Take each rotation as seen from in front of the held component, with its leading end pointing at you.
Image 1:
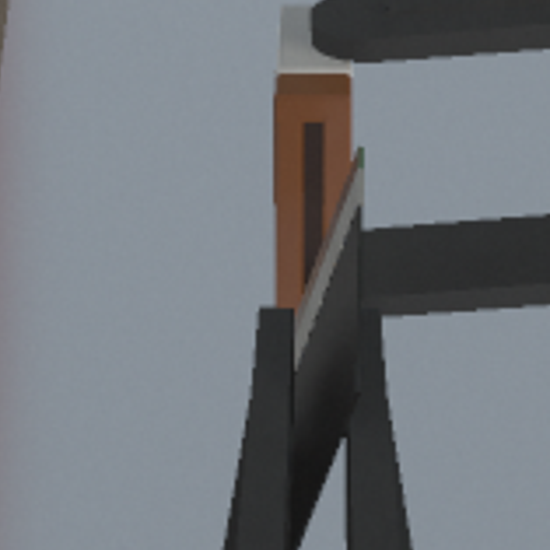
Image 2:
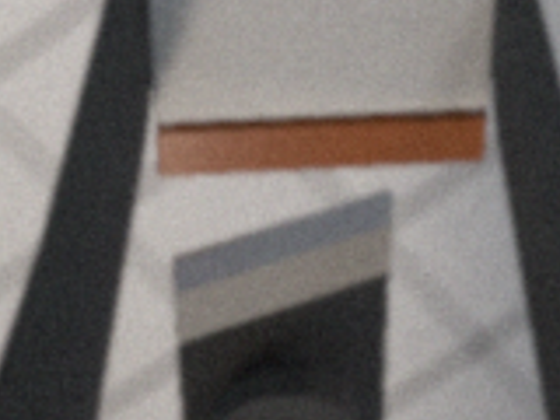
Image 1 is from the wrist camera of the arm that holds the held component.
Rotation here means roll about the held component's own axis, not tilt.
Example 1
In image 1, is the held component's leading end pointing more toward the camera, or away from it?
away

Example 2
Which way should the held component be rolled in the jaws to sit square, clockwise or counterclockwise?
clockwise
